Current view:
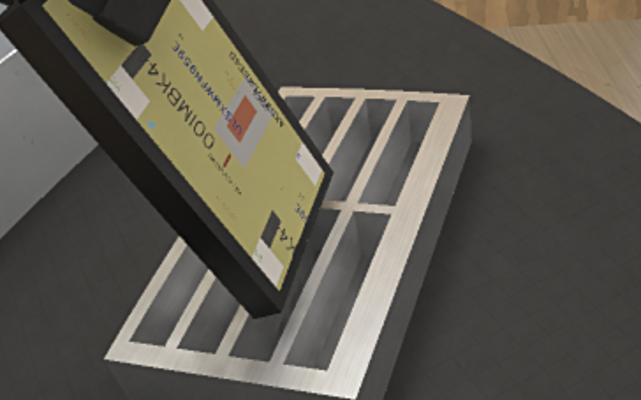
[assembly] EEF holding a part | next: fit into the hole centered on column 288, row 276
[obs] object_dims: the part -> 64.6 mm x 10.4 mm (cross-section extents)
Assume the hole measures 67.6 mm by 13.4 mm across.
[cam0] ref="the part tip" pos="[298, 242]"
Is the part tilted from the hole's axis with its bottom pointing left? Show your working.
Bottom at [298, 242]
50 mm back along its center line: [207, 125]
If it were straight, that would be at [265, 110]
The difference has a component of 60.7 px left
At about 3.56 px/mm, that's 60.7 / 3.56 = 17.1 mm
Its tail end leans asin(17.1 / 50) = 20° that way, so its bottom points right
Final answer: no

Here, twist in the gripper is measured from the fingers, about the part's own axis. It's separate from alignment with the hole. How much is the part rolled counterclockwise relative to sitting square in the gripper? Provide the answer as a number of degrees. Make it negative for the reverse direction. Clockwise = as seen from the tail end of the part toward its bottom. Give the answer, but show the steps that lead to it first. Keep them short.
Across its bottom, its midline runs from [288, 245] to [308, 239]
Square in the fingers, that would run from [291, 241] to [305, 243]
So it's rolled about 28° counterclockwise
Final answer: 28

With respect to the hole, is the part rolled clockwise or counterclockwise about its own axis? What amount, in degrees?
counterclockwise, 4°

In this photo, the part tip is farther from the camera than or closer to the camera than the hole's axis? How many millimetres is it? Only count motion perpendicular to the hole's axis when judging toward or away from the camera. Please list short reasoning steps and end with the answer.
Bottom at [298, 242], hole at [288, 276]
Gap along the axis ≈ 4.2 mm
Pushed straight in, it lands at [301, 252]
Its miss has a component of 20.4 px farther from the camera
Scale that way ≈ 2.07 px/mm
Offset = 20.4 / 2.07 = 9.9 mm
Final answer: farther, 9.9 mm

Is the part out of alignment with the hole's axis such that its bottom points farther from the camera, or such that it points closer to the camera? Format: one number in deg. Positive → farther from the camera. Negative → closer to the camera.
-9

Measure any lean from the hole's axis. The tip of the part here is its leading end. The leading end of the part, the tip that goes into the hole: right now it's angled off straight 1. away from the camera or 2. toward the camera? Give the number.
2
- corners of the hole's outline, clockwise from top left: [305, 206], [341, 209], [269, 362], [227, 356]
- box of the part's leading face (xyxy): [261, 178, 331, 317]
